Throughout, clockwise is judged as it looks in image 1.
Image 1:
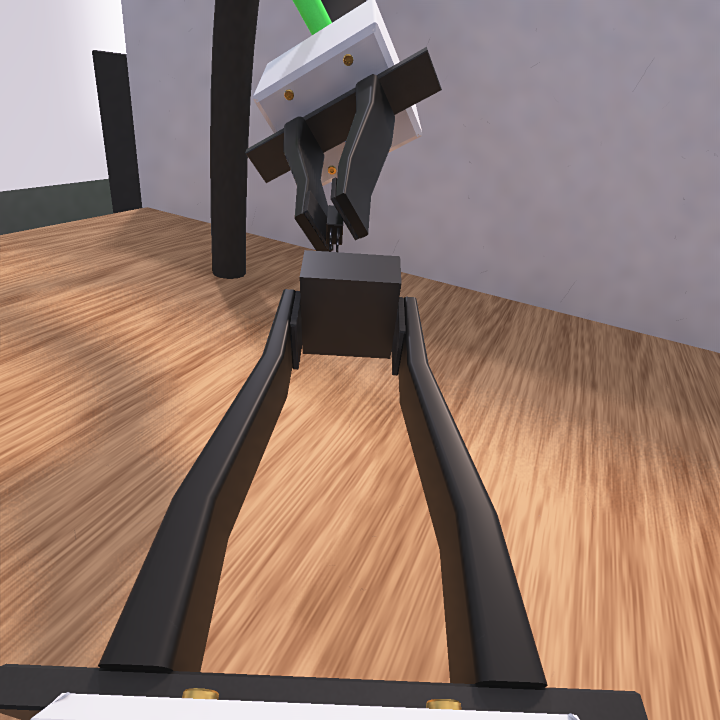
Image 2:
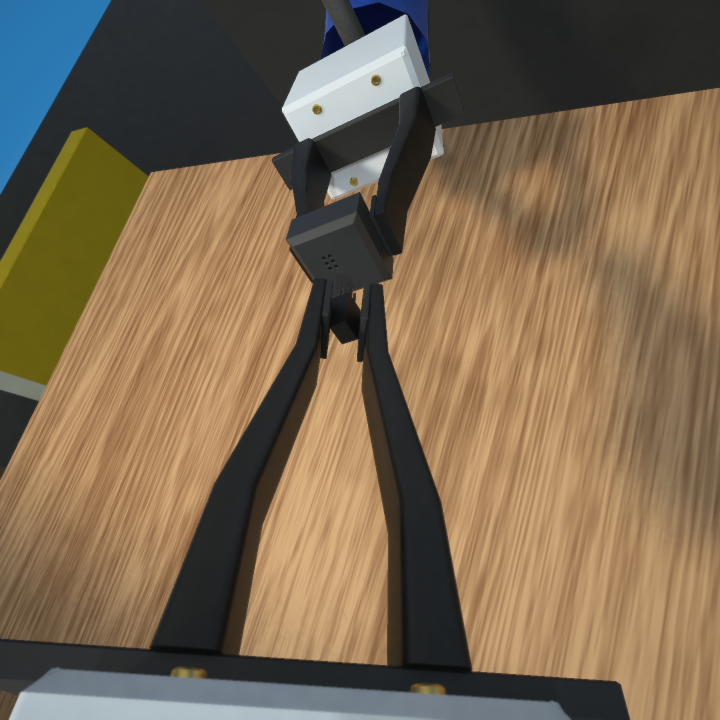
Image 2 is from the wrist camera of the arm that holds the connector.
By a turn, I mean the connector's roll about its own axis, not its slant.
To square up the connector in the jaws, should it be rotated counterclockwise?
yes
